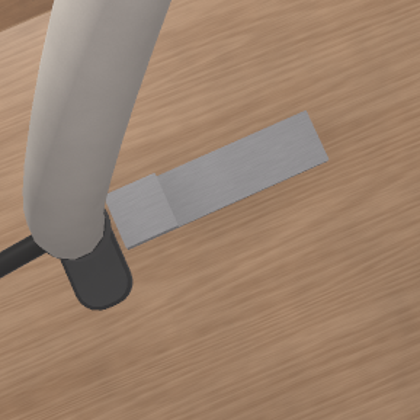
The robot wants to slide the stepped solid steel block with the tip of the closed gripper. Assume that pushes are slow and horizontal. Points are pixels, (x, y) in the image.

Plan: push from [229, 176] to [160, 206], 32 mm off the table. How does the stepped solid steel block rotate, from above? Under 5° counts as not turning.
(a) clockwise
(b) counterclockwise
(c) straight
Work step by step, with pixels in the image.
In the image, it goes mostly left.
The center of mass is at [190, 191].
The push's line passes through the center of mass.
Pushing left, through the center of mass, slides it with almost no turn.
Answer: c
